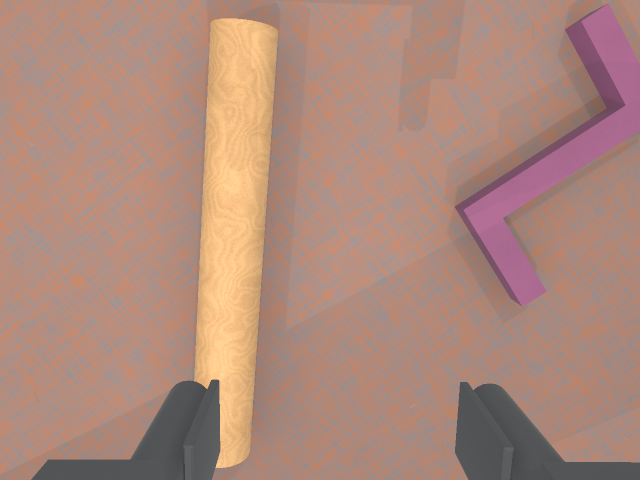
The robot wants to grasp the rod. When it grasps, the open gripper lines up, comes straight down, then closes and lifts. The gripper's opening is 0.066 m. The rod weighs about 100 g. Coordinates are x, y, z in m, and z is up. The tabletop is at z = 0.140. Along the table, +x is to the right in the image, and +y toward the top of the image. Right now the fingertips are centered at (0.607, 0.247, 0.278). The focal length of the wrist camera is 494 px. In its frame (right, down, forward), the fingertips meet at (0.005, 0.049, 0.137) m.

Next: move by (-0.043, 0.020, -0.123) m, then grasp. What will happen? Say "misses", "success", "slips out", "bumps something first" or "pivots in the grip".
success

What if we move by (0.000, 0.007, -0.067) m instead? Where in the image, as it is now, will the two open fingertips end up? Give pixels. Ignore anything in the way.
(248, 315) and (409, 317)

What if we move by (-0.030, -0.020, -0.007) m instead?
(125, 467) and (349, 468)
